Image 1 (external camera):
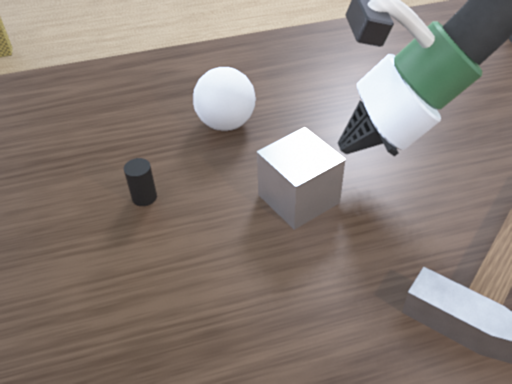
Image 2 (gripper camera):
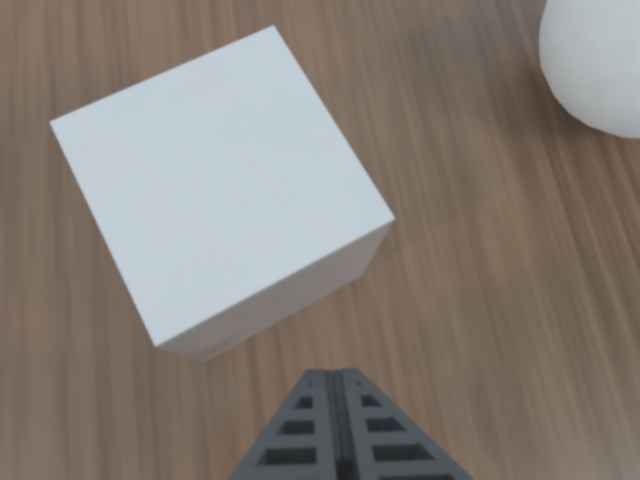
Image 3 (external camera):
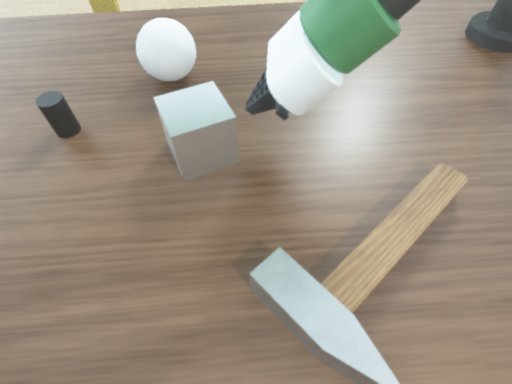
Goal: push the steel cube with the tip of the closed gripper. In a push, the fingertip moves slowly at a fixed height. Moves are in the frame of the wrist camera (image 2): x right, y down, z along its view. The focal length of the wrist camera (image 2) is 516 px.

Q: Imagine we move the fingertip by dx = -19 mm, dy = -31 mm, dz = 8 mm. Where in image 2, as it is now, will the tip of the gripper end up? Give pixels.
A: [263, 261]

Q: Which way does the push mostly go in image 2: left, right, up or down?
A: up

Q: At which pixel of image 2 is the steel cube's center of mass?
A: [234, 212]

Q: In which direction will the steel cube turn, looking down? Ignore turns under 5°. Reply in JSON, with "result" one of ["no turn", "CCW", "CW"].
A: {"result": "no turn"}

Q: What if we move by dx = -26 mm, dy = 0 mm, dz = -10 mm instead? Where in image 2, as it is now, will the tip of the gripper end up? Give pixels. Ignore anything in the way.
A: [222, 394]

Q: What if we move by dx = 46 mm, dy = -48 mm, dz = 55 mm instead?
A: [455, 208]
